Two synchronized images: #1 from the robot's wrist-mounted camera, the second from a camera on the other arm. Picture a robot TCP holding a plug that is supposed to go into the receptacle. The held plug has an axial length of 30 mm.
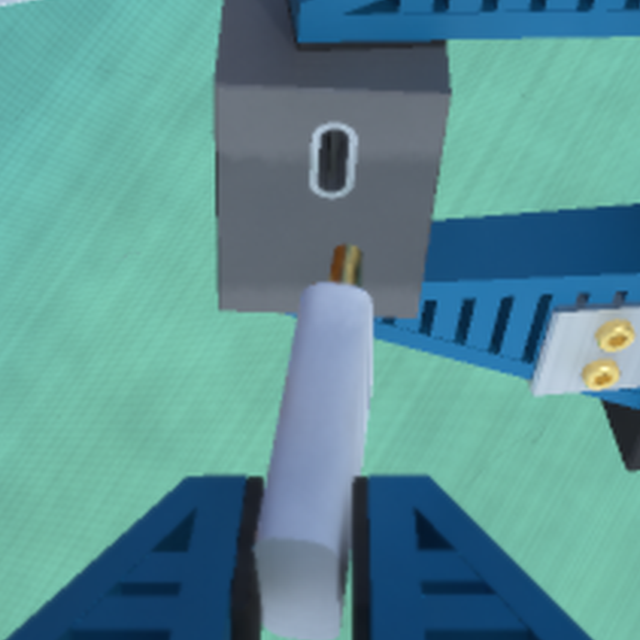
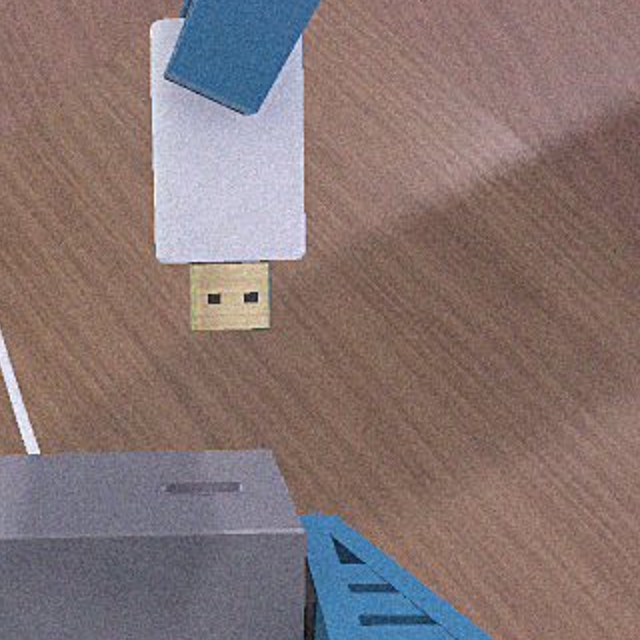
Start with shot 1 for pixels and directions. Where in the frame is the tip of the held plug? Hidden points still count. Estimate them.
[348, 274]
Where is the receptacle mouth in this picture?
[333, 161]
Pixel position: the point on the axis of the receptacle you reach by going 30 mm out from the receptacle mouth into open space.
[331, 414]
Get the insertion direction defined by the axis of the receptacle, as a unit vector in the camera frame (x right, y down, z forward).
[0.01, -0.71, 0.71]
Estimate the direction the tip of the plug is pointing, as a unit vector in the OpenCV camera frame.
[0.13, -0.70, 0.70]
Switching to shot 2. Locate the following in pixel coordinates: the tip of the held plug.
[231, 330]
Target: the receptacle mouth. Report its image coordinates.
[202, 487]
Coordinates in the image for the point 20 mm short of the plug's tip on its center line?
[227, 129]
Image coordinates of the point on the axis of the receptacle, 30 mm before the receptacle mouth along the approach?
[200, 204]
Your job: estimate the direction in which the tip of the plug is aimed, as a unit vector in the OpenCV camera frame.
[0.03, 1.00, 0.08]
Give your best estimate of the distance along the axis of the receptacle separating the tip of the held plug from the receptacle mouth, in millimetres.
17.3 mm
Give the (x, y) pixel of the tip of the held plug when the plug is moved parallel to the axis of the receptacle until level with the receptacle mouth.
[231, 491]
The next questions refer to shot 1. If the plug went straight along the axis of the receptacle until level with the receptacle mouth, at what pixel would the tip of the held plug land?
[348, 139]
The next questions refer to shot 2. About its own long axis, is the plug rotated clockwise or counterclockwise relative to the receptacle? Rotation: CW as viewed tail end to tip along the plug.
counterclockwise
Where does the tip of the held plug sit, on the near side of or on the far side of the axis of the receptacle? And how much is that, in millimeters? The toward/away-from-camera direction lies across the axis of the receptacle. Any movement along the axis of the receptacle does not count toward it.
near side, 1.0 mm
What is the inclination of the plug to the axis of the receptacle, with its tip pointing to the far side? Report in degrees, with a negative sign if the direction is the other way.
-7
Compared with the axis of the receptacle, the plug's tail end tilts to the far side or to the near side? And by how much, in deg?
far side, 7°
